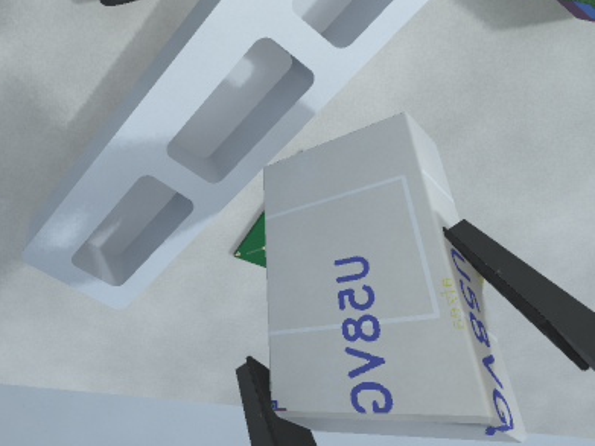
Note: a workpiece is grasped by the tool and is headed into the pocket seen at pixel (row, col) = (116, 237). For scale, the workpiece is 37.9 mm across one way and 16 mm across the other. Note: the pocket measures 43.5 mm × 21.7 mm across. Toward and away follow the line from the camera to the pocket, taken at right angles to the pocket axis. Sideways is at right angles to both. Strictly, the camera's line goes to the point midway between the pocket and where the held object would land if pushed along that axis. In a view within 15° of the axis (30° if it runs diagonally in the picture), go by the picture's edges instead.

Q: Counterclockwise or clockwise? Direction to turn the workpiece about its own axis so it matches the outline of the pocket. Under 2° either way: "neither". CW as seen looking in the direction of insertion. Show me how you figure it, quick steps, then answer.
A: Across its tip, its midline runs from [280, 177] to [417, 127]
Matched to the pocket, that would run from [285, 180] to [412, 123]
So it's rolled about 7° clockwise
Answer: Counterclockwise
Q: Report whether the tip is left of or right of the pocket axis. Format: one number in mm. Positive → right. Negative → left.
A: 14.2
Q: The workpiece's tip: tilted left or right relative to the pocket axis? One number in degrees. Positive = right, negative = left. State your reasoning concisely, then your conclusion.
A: Tip at [342, 155]
50 mm back along its center line: [374, 355]
If it were straight, that would be at [482, 293]
The difference has a component of 126.2 px left
At about 5.8 px/mm, that's 126.2 / 5.8 = 21.8 mm
Its tail end leans asin(21.8 / 50) = 26° that way, so its tip points right
Answer: 26
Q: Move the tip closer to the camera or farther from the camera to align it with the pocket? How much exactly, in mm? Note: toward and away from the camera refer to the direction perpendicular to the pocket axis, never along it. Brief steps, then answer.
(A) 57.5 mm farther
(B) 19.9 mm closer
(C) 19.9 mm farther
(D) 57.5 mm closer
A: Tip at [342, 155], pocket at [237, 116]
Gap along the axis ≈ 15.8 mm
Pushed straight in, it lands at [317, 130]
Its miss has a component of 59.6 px farther from the camera
Scale that way ≈ 2.99 px/mm
Offset = 59.6 / 2.99 = 19.9 mm
Answer: B
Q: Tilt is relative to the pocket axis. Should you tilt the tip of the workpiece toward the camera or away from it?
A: away
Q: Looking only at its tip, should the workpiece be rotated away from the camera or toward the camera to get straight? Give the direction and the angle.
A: Away from the camera, 13°
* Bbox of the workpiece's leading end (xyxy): [265, 111, 430, 188]
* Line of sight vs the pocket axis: 28°
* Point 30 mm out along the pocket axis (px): [271, 166]
